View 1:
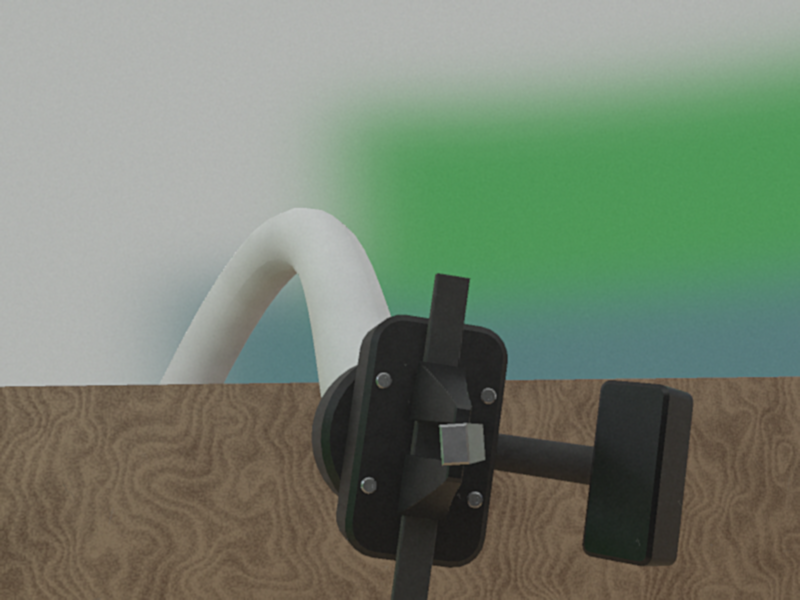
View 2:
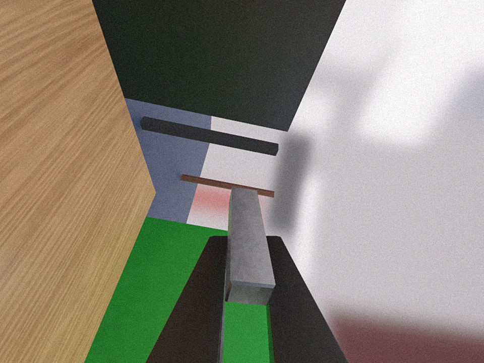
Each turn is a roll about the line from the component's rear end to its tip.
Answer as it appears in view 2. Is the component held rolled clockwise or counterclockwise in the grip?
clockwise

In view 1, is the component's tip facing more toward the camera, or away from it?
toward
